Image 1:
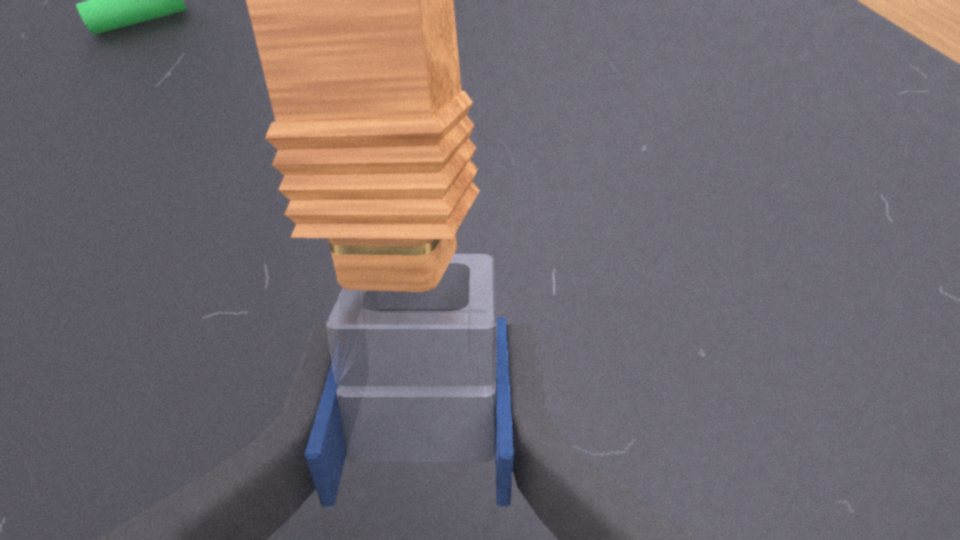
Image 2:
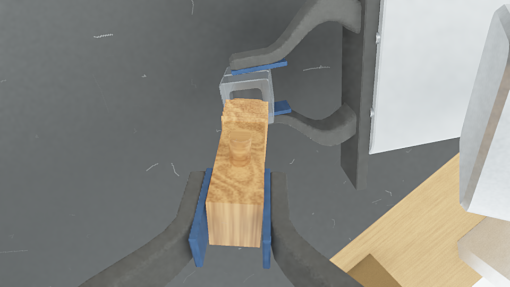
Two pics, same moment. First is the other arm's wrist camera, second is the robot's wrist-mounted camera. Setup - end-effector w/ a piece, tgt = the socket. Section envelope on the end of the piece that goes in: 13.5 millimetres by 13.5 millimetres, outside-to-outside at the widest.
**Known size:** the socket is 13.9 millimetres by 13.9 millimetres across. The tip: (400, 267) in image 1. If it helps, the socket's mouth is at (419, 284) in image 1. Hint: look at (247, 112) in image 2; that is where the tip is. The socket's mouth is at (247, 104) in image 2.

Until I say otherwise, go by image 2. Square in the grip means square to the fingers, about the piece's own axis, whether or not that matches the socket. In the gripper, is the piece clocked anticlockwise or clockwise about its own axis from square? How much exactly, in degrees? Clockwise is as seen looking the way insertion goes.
4° clockwise
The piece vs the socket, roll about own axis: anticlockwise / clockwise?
clockwise
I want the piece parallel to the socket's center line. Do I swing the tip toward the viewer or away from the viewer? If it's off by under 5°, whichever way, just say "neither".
neither
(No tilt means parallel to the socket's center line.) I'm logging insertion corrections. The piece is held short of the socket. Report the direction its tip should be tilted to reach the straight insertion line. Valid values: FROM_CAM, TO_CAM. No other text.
FROM_CAM
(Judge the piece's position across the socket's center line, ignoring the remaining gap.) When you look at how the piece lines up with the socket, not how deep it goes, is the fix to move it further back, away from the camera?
No
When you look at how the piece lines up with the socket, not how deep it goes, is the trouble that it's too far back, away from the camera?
Yes
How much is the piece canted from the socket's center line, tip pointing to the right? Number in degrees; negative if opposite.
-2
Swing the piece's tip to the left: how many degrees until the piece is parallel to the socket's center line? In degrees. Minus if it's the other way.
-2
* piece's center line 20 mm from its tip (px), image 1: (376, 117)
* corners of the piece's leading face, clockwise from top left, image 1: (373, 247), (457, 248), (433, 292), (337, 289)
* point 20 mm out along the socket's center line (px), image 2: (242, 127)
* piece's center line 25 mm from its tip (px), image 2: (243, 148)
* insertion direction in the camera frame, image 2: [0.06, -0.54, 0.84]
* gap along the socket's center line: 3 mm
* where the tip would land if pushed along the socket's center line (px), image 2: (248, 109)
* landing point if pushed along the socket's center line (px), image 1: (402, 284)
